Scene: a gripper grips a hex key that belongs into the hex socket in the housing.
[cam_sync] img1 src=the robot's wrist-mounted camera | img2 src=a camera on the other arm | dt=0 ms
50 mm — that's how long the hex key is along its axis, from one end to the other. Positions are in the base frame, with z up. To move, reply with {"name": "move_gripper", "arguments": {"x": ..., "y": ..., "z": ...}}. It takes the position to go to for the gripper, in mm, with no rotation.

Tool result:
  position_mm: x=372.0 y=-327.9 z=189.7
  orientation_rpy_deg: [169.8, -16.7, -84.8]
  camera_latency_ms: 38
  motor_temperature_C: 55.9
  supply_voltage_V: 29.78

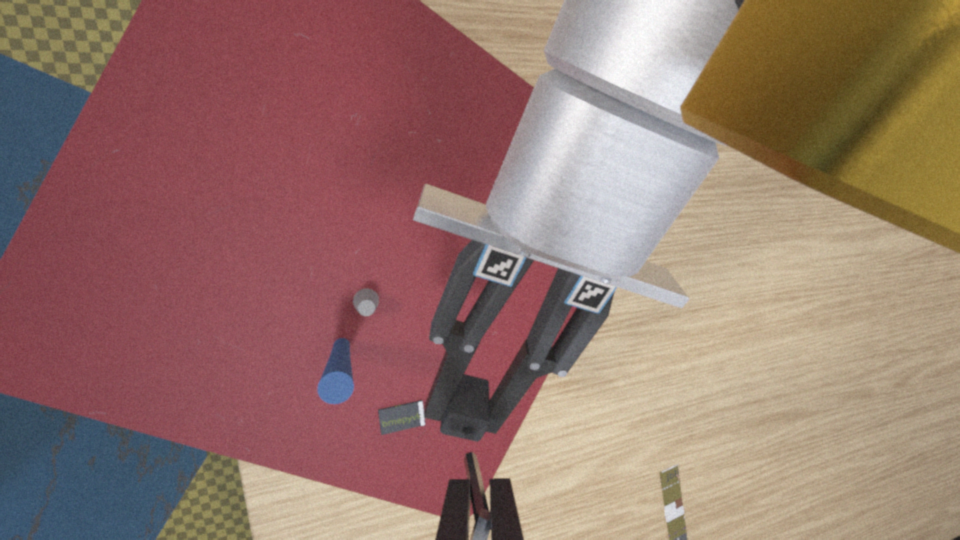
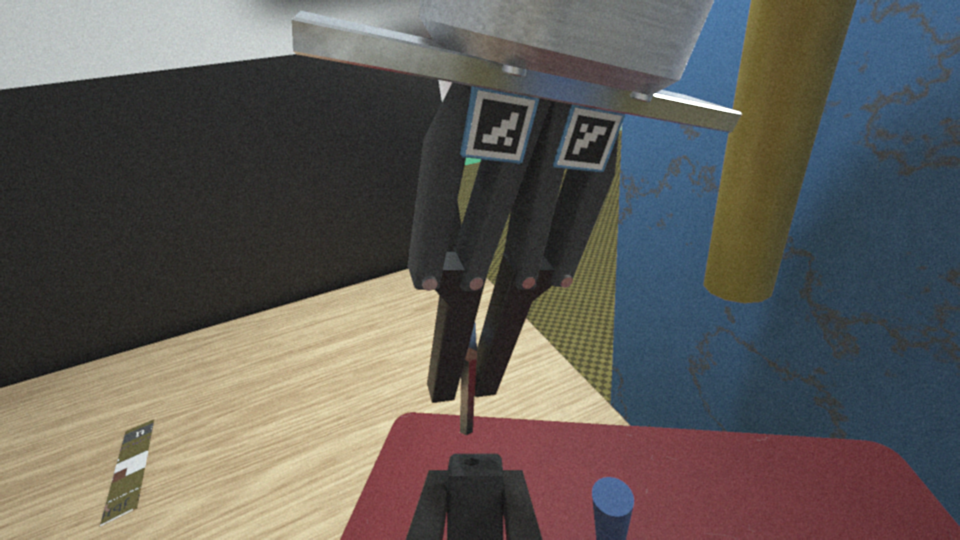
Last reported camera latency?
38 ms
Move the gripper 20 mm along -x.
{"name": "move_gripper", "arguments": {"x": 352.0, "y": -327.9, "z": 189.7}}
